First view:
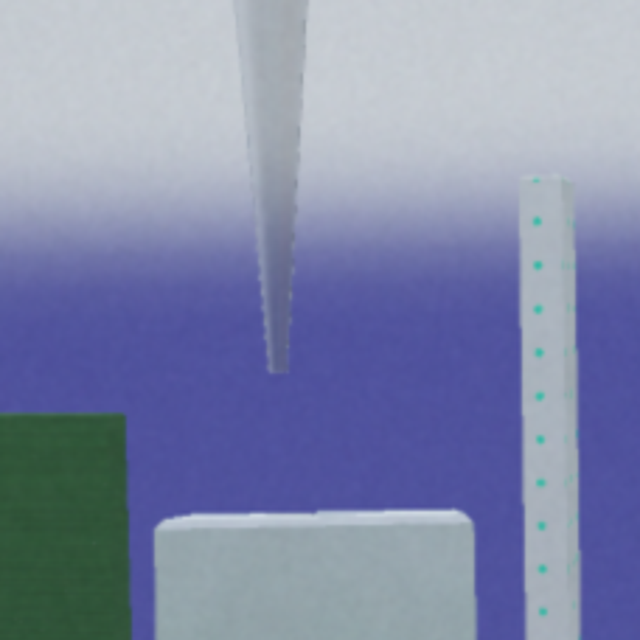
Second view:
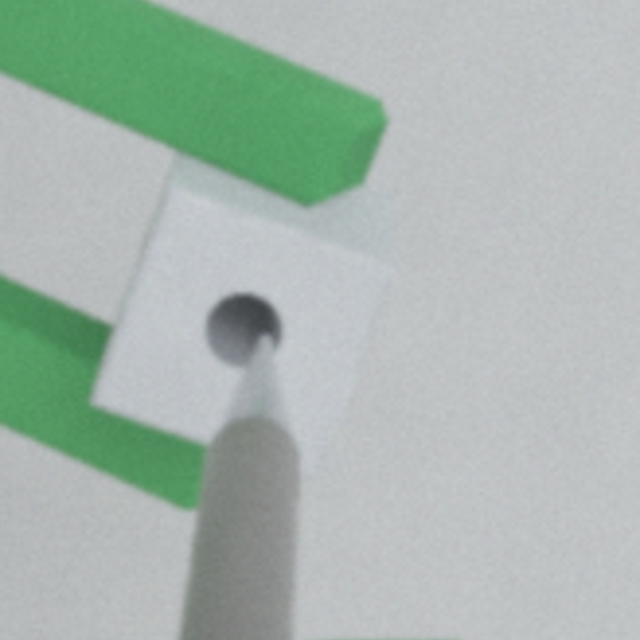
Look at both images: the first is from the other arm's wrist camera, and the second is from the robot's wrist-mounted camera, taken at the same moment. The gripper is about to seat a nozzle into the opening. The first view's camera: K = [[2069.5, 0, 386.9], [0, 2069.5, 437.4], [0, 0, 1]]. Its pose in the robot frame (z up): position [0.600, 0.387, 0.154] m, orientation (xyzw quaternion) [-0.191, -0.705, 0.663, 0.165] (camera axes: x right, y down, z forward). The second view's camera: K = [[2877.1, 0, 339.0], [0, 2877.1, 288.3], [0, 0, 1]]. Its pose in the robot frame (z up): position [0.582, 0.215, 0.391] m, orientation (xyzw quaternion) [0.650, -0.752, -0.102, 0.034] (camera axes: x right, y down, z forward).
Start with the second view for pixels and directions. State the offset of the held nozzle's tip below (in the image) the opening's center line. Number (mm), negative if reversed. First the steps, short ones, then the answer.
Tip at (264, 342), opening at (243, 330)
Gap along the axis ≈ 10.6 mm
Pushed straight in, it lands at (267, 313)
Its miss has a component of 16.7 px toward the top of the picture
Scale that way ≈ 10.74 px/mm
Offset = 16.7 / 10.74 = 1.6 mm
Final answer: -1.6
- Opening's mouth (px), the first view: (309, 515)
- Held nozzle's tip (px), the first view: (278, 372)
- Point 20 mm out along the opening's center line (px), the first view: (304, 241)
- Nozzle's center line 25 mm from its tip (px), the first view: (271, 35)
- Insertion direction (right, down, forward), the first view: [0.02, 1.00, -0.02]
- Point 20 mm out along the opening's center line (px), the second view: (236, 388)
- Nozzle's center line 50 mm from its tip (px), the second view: (247, 518)
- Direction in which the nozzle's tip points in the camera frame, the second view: [0.00, -0.23, 0.97]
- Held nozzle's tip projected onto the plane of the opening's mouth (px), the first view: (280, 515)
